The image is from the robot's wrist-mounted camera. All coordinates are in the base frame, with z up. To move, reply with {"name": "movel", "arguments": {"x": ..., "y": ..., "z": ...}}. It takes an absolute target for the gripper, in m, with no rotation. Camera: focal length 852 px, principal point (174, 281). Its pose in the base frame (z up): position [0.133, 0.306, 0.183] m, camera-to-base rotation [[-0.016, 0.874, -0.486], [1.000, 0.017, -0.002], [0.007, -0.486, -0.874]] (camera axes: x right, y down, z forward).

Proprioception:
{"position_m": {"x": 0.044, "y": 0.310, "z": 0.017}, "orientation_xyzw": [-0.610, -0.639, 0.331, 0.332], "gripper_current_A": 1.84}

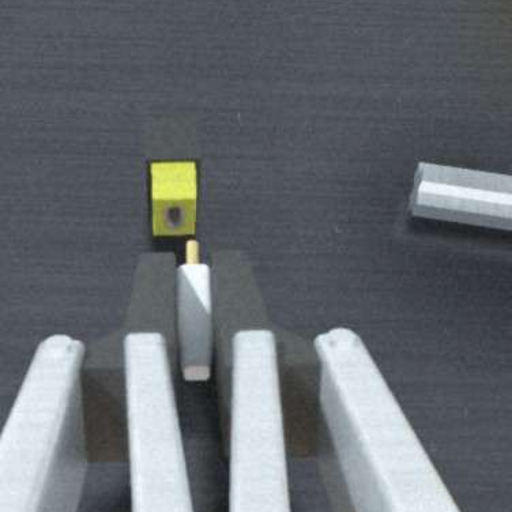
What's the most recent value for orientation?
[-0.610, -0.639, 0.331, 0.332]
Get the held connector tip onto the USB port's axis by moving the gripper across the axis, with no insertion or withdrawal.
{"name": "movel", "arguments": {"x": 0.044, "y": 0.306, "z": 0.017}}
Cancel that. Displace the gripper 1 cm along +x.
{"name": "movel", "arguments": {"x": 0.054, "y": 0.310, "z": 0.017}}
